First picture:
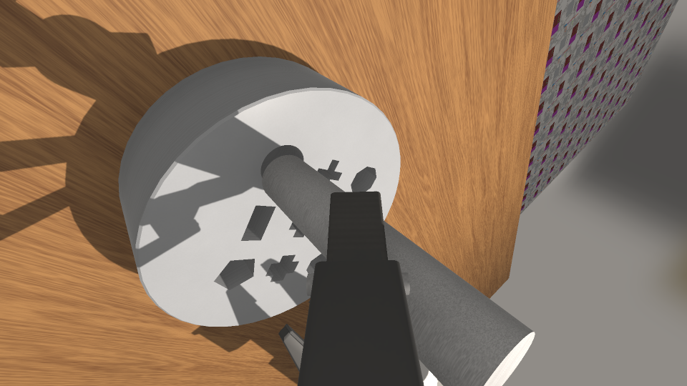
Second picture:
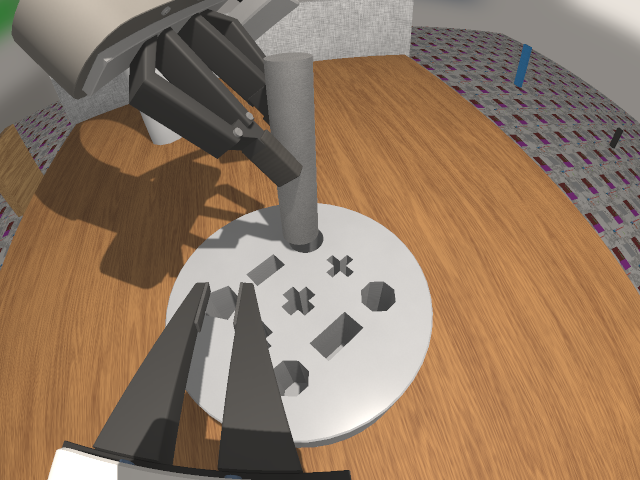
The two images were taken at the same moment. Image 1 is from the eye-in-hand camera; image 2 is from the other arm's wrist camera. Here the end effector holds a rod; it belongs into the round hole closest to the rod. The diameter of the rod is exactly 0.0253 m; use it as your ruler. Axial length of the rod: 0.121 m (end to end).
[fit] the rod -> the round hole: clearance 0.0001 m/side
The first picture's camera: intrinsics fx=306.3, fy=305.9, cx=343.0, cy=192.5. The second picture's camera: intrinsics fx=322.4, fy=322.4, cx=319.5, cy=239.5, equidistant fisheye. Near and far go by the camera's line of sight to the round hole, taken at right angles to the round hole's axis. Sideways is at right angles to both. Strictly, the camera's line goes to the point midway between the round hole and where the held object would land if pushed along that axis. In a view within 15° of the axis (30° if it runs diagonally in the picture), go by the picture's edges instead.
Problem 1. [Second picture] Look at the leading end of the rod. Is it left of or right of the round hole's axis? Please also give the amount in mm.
3.3 mm left
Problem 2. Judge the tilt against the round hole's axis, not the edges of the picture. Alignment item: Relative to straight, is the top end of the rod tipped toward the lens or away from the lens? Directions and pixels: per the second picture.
The top end is tipped 7° away from the lens.
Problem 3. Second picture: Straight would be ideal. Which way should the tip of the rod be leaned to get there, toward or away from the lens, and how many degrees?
Away from the lens, 7°
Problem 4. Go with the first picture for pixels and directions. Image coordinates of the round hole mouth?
(283, 166)
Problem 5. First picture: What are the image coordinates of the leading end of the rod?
(285, 177)
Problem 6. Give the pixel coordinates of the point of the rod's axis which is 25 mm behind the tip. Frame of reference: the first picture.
(309, 199)
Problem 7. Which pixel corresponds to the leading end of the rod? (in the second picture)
(300, 232)
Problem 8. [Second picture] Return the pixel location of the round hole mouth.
(306, 239)
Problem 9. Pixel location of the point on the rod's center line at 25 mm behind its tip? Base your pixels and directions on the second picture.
(298, 204)
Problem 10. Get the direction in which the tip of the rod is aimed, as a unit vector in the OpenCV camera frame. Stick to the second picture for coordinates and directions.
[0.02, 0.73, 0.68]
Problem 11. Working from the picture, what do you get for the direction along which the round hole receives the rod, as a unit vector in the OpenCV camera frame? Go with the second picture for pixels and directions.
[0.04, 0.63, 0.77]
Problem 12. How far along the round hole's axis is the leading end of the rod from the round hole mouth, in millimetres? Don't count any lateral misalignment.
8.0 mm
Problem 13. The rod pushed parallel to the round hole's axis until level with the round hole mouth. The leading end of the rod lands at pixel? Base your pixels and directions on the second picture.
(301, 239)
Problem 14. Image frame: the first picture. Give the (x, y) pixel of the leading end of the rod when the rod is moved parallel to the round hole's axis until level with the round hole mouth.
(278, 170)
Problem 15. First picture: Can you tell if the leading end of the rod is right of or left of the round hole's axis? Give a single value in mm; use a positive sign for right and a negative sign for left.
-3.3
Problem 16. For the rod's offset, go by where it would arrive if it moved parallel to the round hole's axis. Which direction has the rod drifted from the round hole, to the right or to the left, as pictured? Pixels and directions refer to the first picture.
It has drifted to the left.
